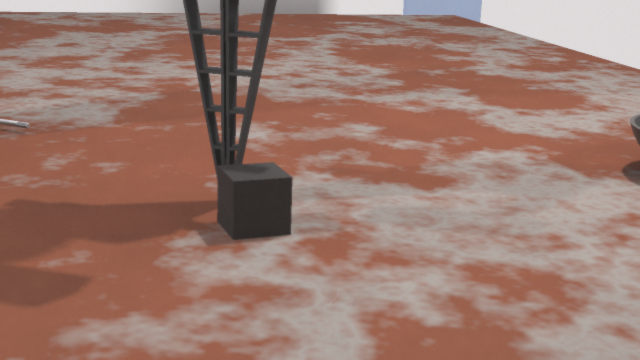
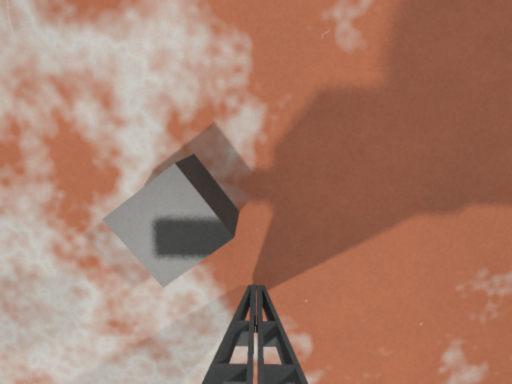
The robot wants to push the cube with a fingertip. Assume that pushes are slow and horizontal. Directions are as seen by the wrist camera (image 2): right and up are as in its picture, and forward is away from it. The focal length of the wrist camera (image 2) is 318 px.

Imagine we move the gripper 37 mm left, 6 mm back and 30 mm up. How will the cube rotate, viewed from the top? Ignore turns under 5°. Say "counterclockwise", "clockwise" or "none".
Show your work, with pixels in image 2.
The push goes from [256, 292] to [175, 232].
In image 2, it goes mostly left.
The center of mass is at [179, 214]. Projected to the push's height, it's at [185, 207].
The push's line passes below the center of mass.
Pushing left, below the center of mass, turns it clockwise.
Answer: clockwise

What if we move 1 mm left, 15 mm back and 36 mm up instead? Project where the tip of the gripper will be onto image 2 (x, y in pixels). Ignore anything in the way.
[253, 219]
